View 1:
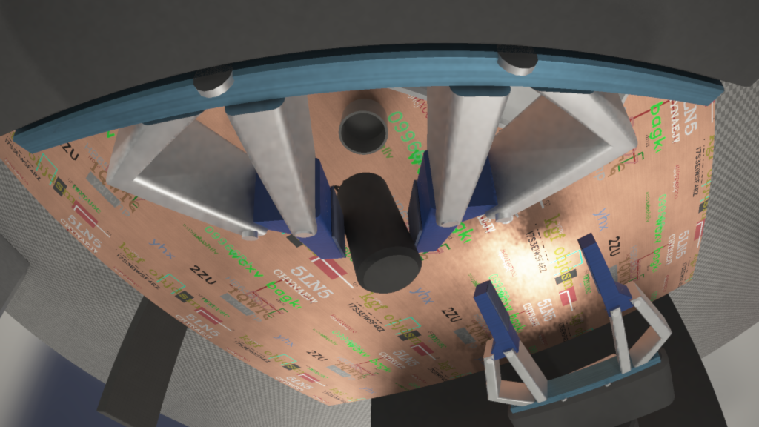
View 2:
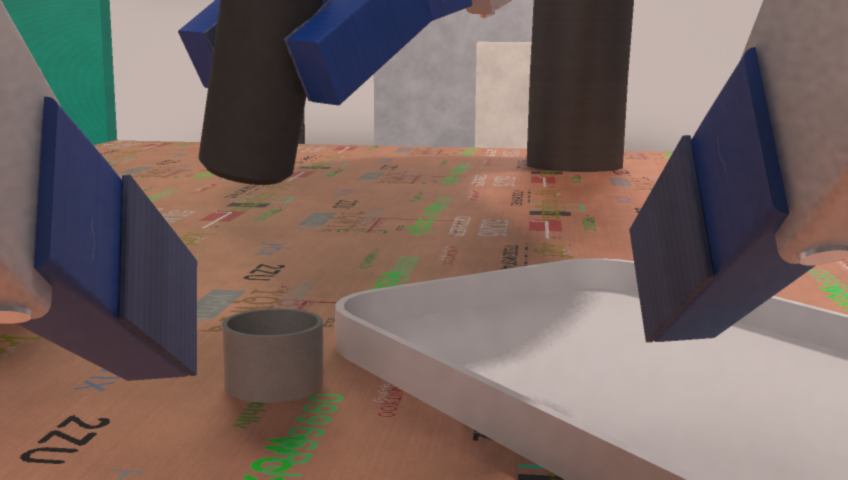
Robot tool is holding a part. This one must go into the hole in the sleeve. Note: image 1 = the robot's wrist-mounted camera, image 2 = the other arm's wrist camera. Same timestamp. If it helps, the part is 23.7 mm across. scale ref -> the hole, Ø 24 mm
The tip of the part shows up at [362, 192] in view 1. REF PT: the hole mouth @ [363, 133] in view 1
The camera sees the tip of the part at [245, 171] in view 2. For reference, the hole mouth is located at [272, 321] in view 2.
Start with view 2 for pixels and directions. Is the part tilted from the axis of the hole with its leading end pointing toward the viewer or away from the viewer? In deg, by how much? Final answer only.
9° away
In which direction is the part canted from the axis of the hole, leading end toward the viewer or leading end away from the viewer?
away
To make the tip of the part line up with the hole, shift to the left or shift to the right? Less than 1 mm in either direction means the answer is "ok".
right
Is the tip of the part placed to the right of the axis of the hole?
no
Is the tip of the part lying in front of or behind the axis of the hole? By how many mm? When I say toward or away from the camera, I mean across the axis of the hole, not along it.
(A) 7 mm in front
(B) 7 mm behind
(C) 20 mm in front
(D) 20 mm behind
A
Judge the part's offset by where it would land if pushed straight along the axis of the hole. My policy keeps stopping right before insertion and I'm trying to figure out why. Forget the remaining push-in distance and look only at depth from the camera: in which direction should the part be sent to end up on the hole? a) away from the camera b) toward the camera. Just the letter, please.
a
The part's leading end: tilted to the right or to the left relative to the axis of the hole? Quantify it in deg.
10° left
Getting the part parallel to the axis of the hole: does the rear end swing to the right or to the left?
left
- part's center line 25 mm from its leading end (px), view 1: [374, 227]
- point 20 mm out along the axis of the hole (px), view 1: [361, 151]
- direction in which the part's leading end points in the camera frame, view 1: [-0.24, -0.61, 0.76]
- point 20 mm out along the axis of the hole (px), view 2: [270, 248]
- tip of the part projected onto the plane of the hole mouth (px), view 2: [249, 329]
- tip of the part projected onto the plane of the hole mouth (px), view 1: [365, 147]
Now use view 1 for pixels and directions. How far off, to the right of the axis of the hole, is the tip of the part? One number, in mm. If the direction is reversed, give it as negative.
2
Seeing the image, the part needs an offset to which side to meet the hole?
The left
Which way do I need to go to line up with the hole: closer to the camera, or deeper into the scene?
Closer to the camera.
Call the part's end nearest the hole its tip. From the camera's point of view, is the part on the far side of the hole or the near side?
The far side
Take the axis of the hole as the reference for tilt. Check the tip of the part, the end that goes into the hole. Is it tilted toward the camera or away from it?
Away from it
